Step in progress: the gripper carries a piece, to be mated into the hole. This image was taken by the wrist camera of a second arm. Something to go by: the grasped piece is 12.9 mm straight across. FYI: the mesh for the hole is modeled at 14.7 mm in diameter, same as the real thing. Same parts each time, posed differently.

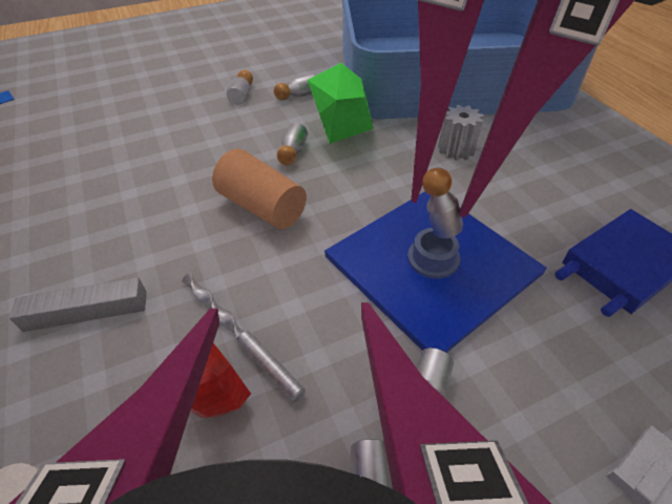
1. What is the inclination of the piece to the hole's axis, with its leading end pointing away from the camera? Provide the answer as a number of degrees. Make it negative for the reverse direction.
-1
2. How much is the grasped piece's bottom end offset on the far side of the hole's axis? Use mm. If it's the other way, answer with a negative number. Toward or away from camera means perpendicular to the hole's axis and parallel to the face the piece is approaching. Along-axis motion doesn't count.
-0.3
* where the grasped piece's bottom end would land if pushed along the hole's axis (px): (444, 244)

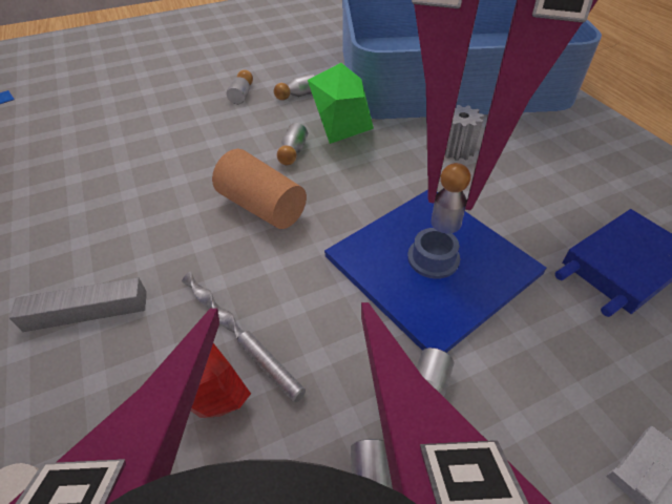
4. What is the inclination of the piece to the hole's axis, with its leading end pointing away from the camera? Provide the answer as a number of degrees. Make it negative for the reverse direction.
-1
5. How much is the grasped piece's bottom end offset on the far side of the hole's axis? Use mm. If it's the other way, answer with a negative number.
1.3
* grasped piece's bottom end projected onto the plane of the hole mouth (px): (441, 241)

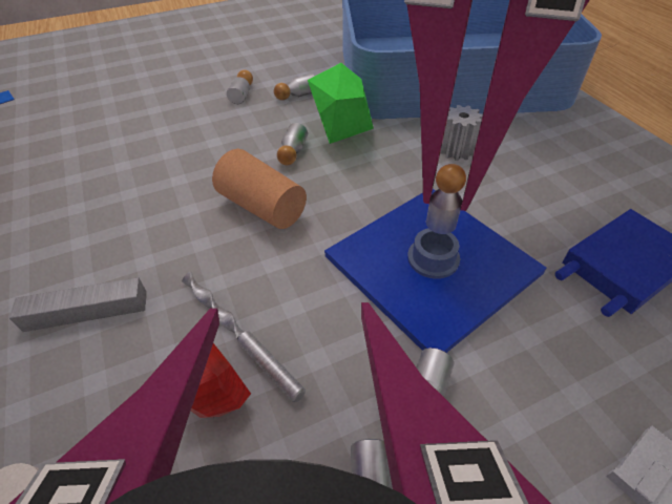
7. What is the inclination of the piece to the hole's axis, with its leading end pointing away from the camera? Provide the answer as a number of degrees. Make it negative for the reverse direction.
0
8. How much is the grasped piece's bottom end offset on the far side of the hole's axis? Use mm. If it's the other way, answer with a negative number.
0.0
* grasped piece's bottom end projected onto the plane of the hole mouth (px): (436, 242)

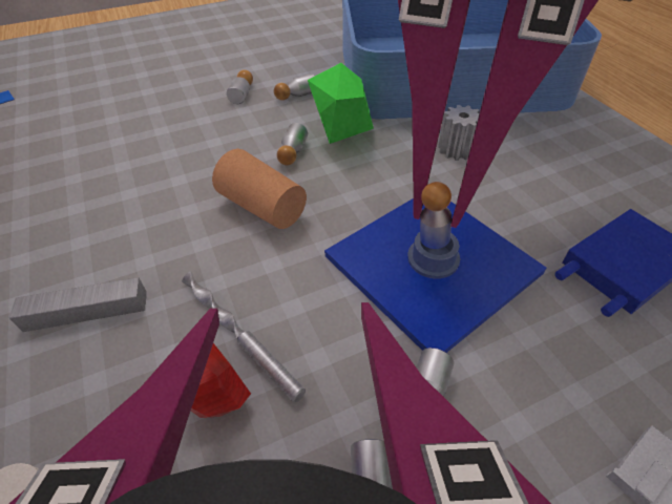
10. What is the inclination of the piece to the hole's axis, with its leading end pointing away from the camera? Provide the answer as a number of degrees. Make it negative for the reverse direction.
4
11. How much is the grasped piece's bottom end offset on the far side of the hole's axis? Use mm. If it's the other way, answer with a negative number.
-4.4
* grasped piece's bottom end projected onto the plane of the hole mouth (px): (432, 249)

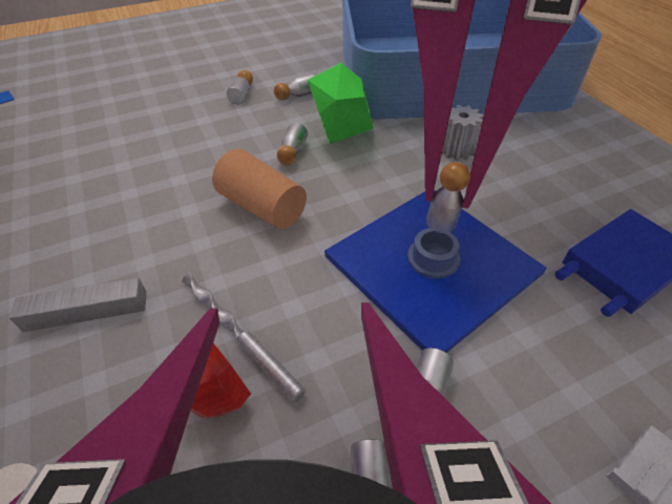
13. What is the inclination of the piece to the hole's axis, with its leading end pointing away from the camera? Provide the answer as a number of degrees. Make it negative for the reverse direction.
-3
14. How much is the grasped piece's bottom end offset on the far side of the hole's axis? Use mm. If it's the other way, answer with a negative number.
0.0
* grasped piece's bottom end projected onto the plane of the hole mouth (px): (436, 242)
